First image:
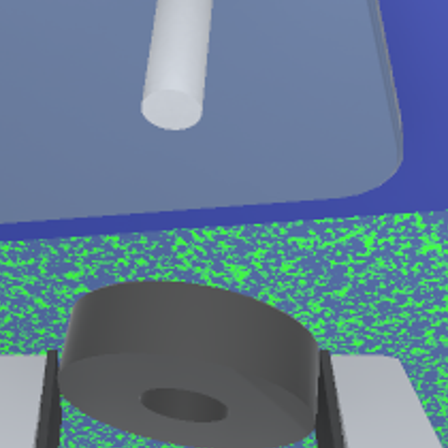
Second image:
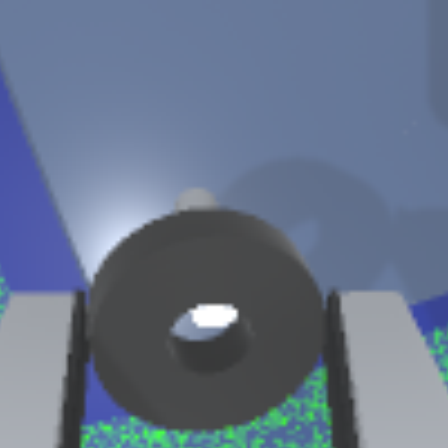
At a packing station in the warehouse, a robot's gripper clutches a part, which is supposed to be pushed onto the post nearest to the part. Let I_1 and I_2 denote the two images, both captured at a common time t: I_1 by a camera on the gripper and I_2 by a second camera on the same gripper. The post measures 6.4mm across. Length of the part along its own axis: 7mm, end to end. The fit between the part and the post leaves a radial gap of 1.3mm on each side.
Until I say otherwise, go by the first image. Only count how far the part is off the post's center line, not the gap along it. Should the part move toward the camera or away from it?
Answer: toward
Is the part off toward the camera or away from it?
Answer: away
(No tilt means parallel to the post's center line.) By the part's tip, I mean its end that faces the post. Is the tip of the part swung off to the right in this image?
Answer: Yes.
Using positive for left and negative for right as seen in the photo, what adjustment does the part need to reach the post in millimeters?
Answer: +4.6 mm
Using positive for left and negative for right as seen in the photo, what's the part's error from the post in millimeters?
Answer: -4.6 mm
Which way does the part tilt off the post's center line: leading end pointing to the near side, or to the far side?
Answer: near side
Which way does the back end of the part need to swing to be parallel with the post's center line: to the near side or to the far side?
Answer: near side
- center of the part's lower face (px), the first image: (193, 334)
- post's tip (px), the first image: (171, 110)
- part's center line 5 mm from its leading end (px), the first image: (186, 385)
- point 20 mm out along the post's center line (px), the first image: (150, 281)
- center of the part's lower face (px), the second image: (199, 307)
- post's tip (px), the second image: (215, 309)
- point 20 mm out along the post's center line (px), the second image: (235, 415)
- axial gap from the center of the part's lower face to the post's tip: 16.6 mm
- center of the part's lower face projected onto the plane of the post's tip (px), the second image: (185, 223)
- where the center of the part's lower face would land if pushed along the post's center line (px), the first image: (205, 196)
